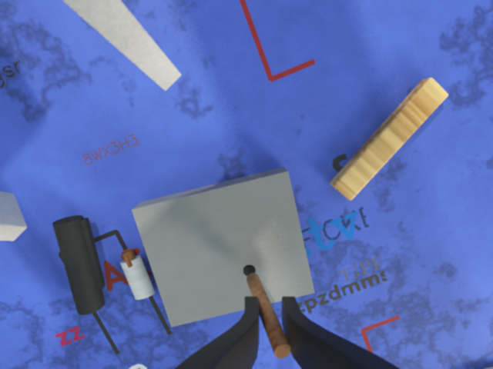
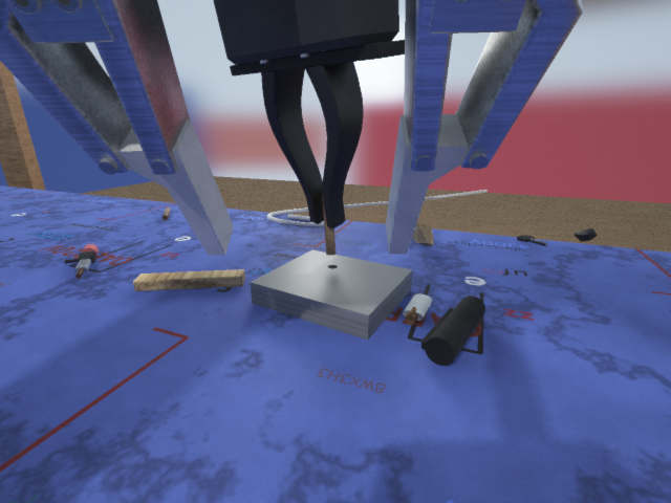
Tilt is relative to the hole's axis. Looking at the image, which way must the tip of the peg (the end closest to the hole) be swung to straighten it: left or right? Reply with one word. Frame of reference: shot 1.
right

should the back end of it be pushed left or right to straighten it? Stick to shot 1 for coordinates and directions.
left

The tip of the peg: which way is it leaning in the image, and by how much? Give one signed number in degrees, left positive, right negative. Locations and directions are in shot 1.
11°

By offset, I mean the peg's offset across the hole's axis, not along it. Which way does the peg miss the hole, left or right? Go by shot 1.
right

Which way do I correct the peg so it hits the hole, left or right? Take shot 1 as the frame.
left

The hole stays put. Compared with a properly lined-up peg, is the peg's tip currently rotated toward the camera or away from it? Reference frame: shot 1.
The tip is rotated 7° toward the camera.
